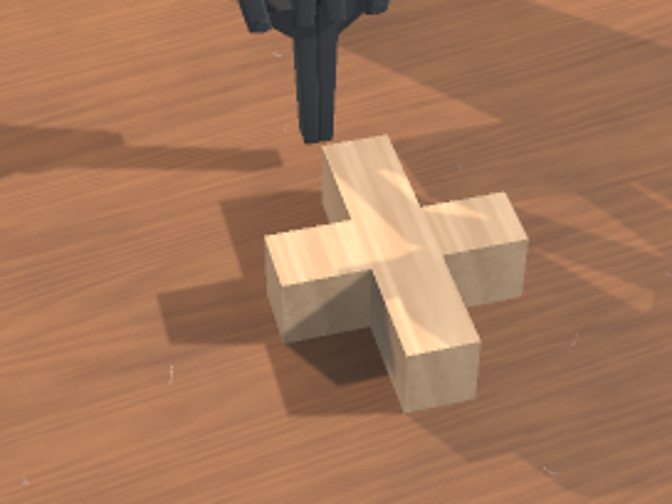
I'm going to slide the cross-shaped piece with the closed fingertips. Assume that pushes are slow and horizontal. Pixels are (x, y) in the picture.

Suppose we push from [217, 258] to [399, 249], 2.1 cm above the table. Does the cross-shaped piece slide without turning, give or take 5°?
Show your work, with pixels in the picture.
In the picture, it goes mostly right.
The center of mass is at [395, 266]. Projected to the push's height, it's at [395, 250].
The push's line passes through the center of mass.
Pushing right, through the center of mass, slides it with almost no turn.
Answer: Yes
